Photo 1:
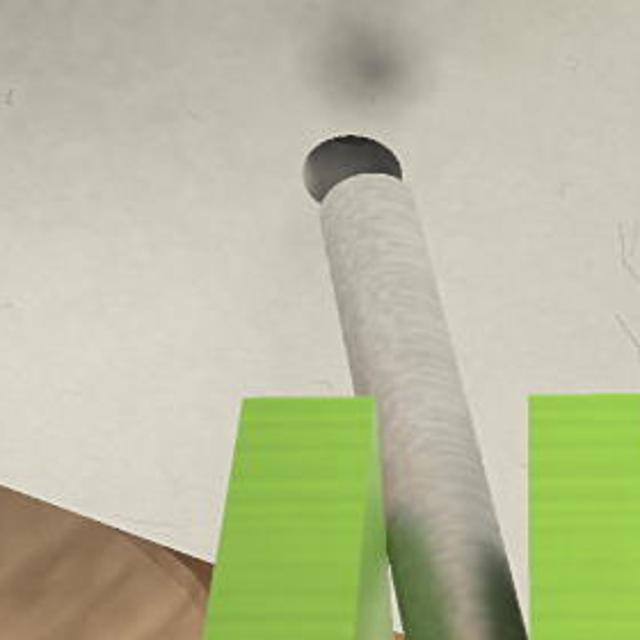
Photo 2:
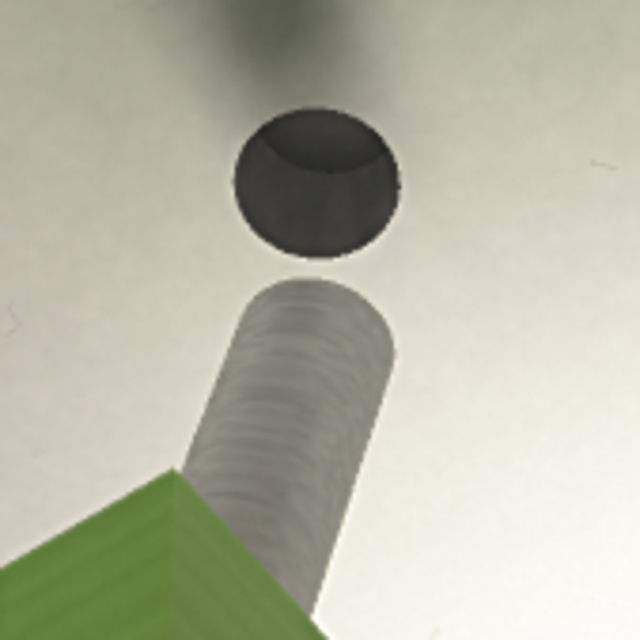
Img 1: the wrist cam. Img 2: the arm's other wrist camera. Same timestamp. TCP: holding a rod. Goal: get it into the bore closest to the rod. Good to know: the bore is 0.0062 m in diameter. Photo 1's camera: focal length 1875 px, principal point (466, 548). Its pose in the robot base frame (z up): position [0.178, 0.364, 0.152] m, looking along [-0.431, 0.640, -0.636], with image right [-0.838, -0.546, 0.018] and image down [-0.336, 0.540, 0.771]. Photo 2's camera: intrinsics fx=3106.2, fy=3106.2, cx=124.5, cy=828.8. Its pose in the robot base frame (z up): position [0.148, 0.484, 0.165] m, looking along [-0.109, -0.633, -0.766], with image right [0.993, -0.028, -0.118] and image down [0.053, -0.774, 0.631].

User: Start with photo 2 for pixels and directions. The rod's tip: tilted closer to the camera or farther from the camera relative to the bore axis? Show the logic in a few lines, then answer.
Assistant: Tip at (315, 345)
10 mm back along its center line: (254, 517)
If it were straight, that would be at (294, 498)
The difference has a component of 26.3 px farther from the camera
At about 24.86 px/mm, that's 26.3 / 24.86 = 1.1 mm
Its rear end leans asin(1.1 / 10) = 6° that way, so its tip points closer to the camera
So: Closer

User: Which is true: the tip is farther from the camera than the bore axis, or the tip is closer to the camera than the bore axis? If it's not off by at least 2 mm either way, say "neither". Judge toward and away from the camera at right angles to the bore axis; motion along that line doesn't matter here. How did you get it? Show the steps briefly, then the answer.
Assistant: Photo 2: tip at (315, 345), bore at (316, 185)
Photo 1: tip at (367, 212), bore at (352, 175)
Let g be the gap along the axis, d the offset away from photo 2's camera, and s the offset to the right in photo 2
s ≈ 0.8 mm
In photo 2 it looks 5.6 mm out along the axis: 0.47 g + 0.88 d - 0.01 s = 5.6
In photo 1 it looks 2.1 mm out along the axis: 0.63 g - 0.63 d - 0.45 s = 2.1
Solving: g = 6.7 mm, d = 2.8 mm
So: Farther

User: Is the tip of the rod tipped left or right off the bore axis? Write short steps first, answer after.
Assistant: Tip at (315, 345)
10 mm back along its center line: (254, 517)
If it were straight, that would be at (294, 498)
The difference has a component of 37.3 px left
At about 29.72 px/mm, that's 37.3 / 29.72 = 1.3 mm
Its rear end leans asin(1.3 / 10) = 7° that way, so its tip points right
So: Right

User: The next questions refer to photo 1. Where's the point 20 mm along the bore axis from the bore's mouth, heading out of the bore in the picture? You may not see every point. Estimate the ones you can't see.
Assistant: (344, 408)

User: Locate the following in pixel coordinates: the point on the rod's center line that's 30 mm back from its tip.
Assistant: (459, 610)

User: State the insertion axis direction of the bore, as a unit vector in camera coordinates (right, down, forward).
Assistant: [-0.02, -0.77, 0.64]

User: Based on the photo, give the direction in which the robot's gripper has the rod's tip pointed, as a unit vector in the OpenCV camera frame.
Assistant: [-0.18, -0.76, 0.63]

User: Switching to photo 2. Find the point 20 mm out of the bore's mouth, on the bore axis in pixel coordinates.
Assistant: (272, 478)

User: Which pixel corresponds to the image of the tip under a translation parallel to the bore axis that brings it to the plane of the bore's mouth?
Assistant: (328, 254)

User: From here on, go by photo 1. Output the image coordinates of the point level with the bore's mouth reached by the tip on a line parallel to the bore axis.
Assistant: (369, 140)

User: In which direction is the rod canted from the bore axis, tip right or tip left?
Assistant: Left

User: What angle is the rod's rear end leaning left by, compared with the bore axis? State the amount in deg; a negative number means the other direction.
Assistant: -9
